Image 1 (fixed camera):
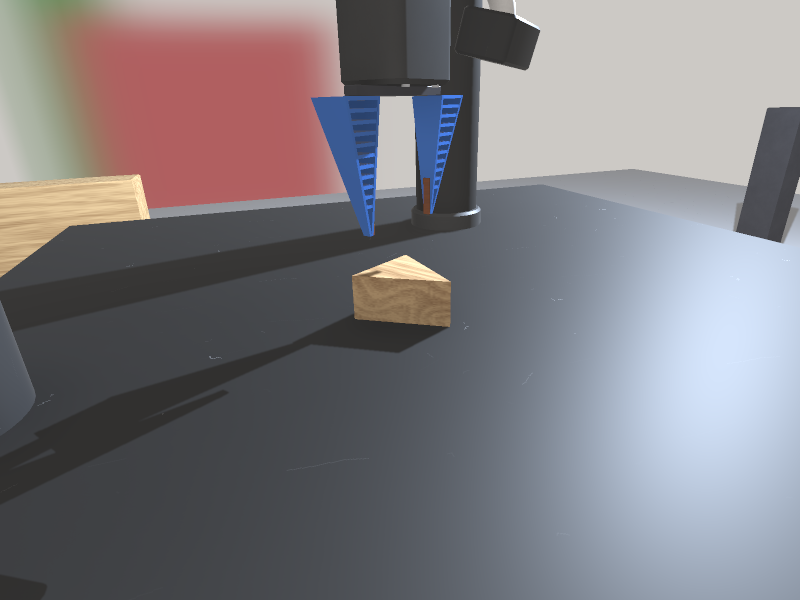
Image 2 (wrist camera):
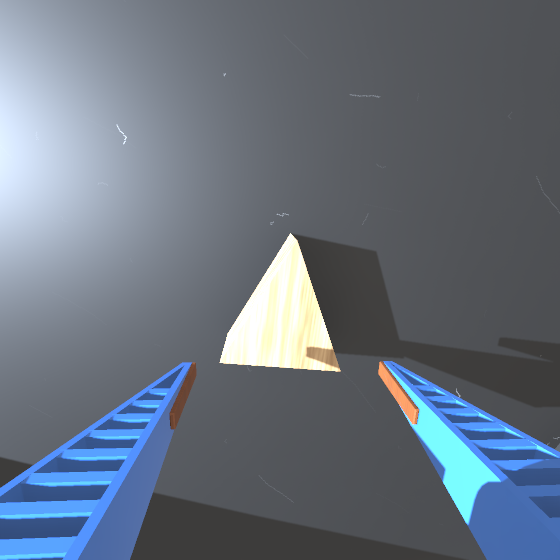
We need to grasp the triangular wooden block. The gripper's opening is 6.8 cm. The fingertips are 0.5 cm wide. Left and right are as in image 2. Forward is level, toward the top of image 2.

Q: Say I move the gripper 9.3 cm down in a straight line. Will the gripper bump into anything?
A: Yes.
